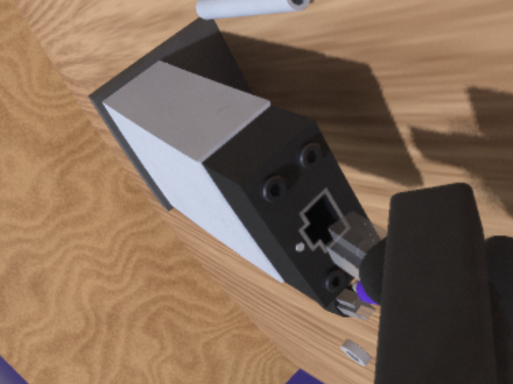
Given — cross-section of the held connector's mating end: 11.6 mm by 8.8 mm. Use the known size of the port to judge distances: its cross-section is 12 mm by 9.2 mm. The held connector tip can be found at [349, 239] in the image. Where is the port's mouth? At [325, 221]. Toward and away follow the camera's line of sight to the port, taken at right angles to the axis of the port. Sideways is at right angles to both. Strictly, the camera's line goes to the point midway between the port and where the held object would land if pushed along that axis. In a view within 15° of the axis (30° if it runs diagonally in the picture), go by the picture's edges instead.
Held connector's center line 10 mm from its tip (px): [376, 256]
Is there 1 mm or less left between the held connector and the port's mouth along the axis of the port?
No
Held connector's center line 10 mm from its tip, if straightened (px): [382, 254]
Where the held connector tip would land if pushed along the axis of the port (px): [320, 225]
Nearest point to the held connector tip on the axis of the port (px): [354, 234]
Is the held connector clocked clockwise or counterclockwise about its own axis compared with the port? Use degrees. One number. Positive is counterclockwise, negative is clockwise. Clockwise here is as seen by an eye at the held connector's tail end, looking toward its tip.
-6
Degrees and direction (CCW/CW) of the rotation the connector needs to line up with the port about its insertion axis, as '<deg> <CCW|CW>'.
6 CCW
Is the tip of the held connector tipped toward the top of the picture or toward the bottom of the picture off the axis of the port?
Up
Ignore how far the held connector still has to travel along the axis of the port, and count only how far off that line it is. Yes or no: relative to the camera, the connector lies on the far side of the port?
No
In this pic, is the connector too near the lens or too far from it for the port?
Too near
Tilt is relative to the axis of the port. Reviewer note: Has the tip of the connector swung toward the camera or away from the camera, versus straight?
The tip has swung 7° away from the camera.
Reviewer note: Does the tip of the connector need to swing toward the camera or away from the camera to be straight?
The tip needs to swing 7° toward the camera.
